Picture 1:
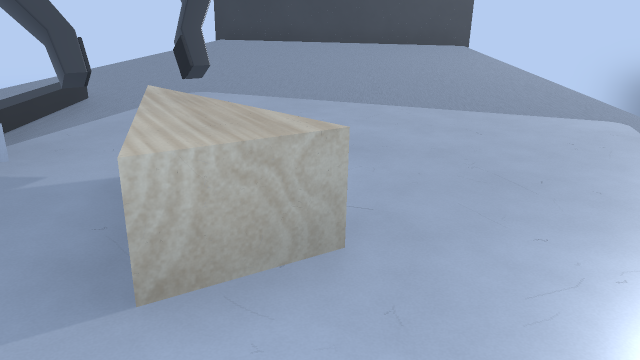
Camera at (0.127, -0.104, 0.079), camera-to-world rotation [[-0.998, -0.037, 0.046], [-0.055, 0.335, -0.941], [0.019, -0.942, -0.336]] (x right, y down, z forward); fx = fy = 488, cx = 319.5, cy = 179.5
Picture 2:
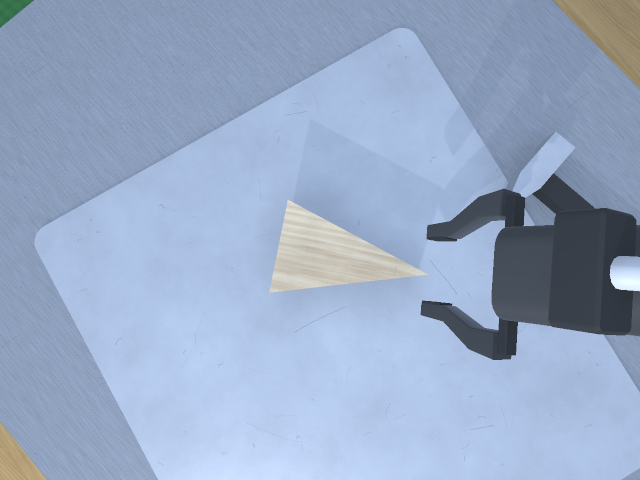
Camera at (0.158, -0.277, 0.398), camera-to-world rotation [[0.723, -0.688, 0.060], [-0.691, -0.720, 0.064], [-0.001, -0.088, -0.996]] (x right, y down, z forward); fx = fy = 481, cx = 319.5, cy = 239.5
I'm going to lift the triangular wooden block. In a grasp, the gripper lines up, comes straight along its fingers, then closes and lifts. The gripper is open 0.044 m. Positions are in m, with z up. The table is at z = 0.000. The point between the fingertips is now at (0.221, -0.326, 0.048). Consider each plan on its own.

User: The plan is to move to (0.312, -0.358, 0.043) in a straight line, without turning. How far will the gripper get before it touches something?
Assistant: All the way

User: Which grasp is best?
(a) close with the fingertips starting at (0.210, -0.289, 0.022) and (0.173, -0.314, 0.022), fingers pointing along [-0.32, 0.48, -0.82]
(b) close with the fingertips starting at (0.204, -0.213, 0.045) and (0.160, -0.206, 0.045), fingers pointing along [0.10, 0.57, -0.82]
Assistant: (a)

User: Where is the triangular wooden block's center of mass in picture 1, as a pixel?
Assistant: (206, 174)

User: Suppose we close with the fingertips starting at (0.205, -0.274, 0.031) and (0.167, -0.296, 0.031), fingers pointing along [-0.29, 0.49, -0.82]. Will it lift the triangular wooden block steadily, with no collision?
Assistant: Yes

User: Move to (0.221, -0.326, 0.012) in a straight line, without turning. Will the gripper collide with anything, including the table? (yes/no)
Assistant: no

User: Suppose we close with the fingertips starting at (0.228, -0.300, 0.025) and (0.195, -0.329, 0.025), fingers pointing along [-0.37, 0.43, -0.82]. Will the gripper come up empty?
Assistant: No

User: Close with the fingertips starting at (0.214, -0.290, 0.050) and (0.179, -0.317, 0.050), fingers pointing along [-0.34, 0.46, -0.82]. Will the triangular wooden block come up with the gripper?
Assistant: No.

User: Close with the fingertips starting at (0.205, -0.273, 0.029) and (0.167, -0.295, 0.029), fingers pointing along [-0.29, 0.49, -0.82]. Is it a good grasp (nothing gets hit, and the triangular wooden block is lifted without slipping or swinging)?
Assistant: Yes.

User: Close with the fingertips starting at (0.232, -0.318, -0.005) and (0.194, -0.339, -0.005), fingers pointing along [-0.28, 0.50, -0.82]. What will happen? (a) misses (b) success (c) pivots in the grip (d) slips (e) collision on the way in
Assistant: e

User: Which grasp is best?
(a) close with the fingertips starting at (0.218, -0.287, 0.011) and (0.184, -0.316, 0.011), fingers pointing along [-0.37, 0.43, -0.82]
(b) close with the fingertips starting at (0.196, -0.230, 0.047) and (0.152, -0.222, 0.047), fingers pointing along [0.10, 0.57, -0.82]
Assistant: (a)

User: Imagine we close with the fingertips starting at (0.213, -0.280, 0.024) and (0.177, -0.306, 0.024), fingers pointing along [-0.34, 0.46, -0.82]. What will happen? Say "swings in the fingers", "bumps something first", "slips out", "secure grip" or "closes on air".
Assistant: secure grip
